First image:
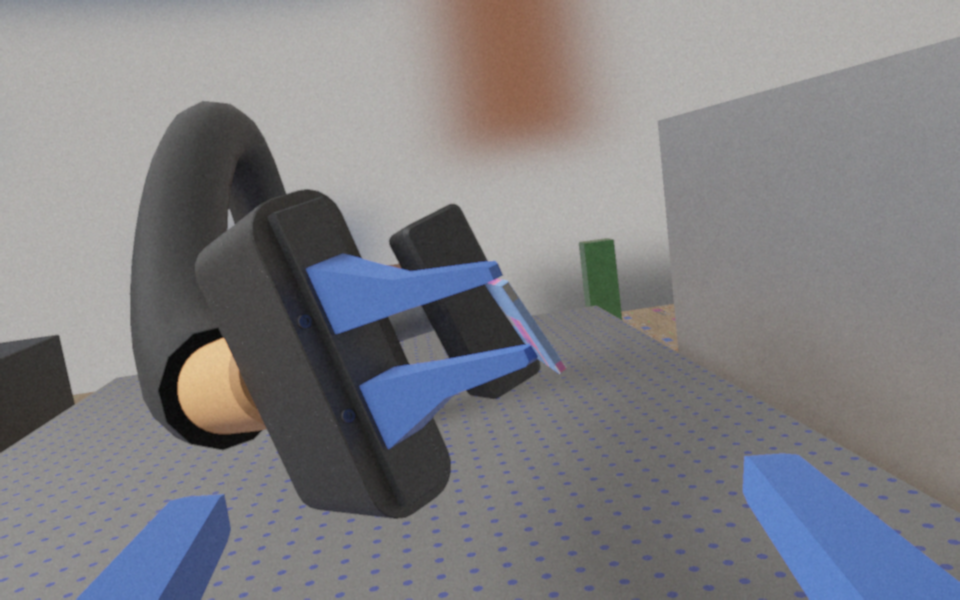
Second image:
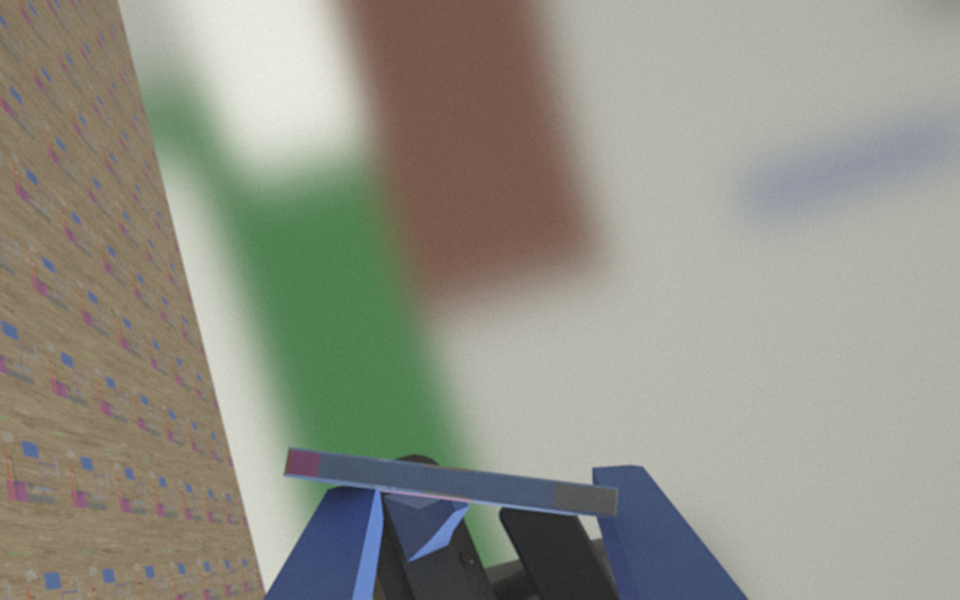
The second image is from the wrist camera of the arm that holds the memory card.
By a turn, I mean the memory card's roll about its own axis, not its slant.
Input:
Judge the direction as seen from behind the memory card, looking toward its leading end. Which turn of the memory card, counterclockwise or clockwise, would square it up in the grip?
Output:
Counterclockwise
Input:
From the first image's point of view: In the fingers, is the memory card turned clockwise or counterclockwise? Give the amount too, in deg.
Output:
Counterclockwise, 10.9 deg
